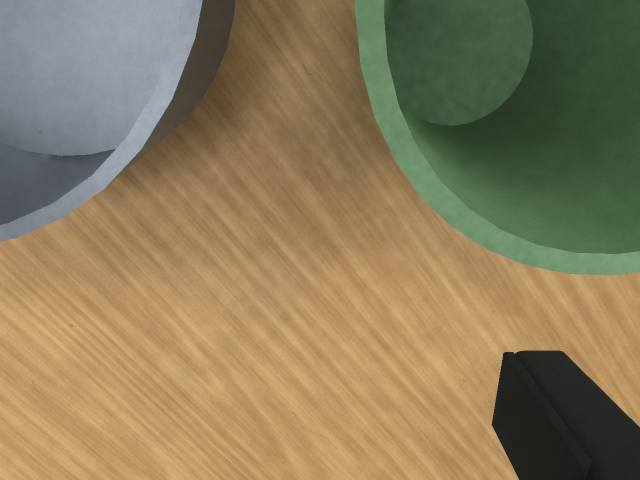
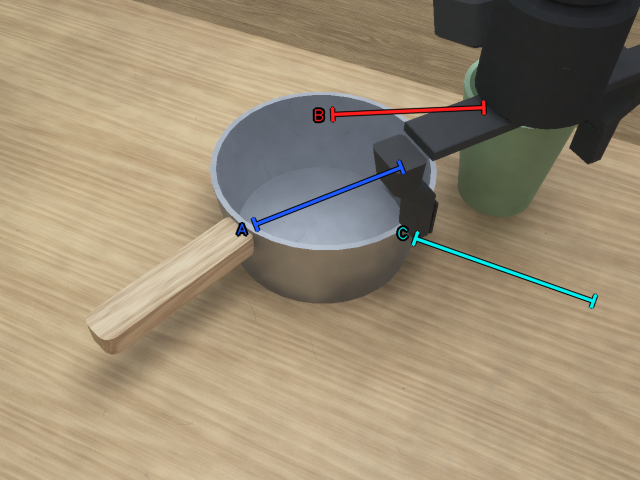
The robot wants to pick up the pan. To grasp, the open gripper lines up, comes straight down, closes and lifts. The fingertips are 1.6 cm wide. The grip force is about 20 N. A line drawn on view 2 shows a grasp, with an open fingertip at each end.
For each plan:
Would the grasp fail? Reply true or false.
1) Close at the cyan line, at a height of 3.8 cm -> true
